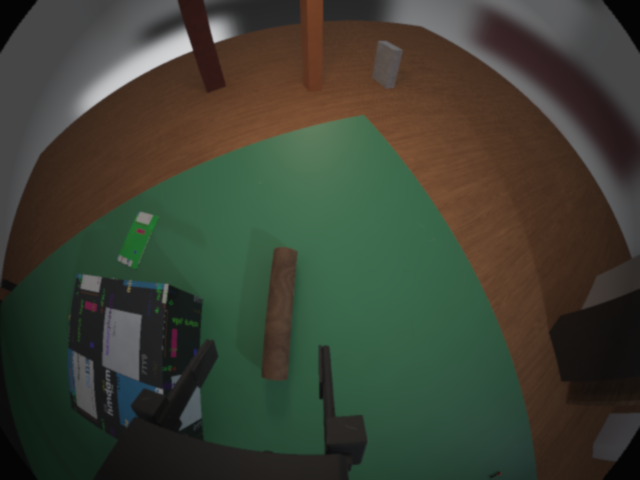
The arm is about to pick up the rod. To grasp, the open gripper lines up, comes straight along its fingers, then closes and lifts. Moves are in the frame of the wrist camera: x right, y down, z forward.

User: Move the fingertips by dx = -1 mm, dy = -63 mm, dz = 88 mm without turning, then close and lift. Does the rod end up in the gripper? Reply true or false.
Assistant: false
